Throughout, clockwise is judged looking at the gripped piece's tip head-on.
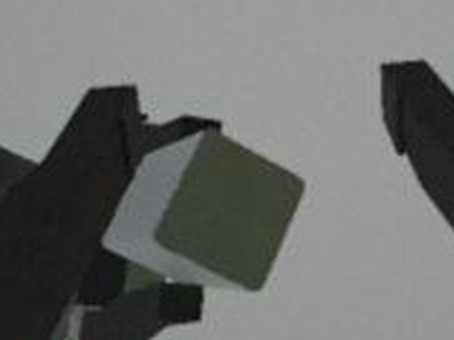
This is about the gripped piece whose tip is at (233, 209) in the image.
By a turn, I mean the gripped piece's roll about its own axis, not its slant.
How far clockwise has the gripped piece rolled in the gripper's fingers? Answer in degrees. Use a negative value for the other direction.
19.6
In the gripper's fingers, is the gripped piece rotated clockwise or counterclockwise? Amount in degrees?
19.6° clockwise
